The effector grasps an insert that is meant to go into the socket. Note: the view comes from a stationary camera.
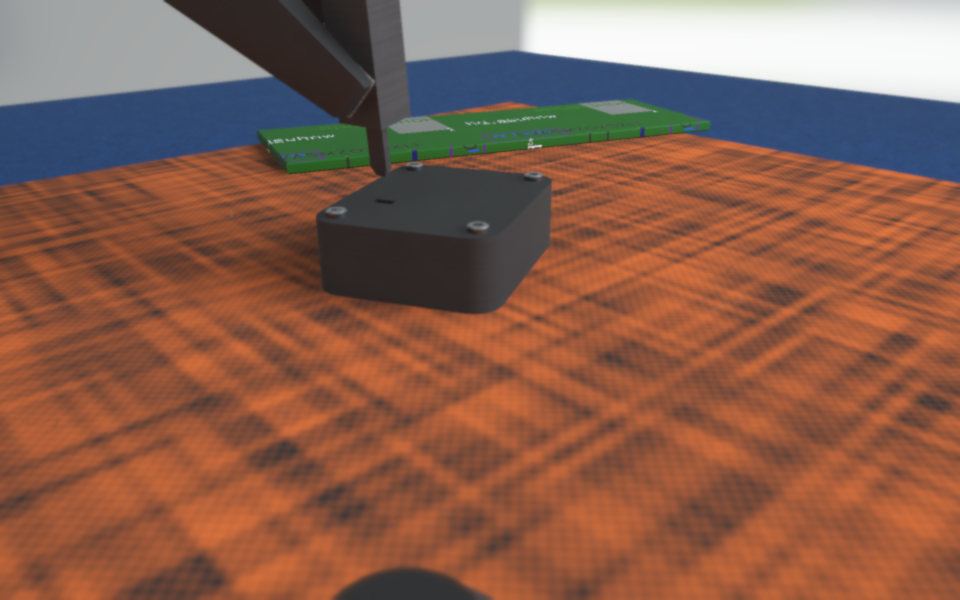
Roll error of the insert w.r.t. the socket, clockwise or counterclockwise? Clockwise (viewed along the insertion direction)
clockwise
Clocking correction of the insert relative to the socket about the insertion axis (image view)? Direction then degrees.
CCW 13 deg
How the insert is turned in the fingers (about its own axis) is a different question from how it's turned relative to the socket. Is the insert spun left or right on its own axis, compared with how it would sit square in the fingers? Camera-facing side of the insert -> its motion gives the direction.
left
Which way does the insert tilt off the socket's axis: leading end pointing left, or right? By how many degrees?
right, 4 degrees
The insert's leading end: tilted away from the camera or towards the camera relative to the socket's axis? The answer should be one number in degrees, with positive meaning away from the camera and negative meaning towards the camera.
7
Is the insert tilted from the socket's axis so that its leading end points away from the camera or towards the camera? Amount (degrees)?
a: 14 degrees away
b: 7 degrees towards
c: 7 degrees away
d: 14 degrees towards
c
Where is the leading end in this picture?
[382, 175]
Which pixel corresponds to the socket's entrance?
[383, 201]
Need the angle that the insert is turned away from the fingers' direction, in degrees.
50 degrees
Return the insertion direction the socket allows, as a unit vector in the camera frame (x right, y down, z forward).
[0.00, 0.91, 0.40]
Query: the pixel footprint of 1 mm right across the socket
4.0
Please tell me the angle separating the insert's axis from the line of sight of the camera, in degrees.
69 degrees
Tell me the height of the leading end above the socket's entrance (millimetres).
6.7 mm
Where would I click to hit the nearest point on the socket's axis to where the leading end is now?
[382, 175]
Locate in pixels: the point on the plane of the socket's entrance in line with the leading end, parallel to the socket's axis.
[383, 201]
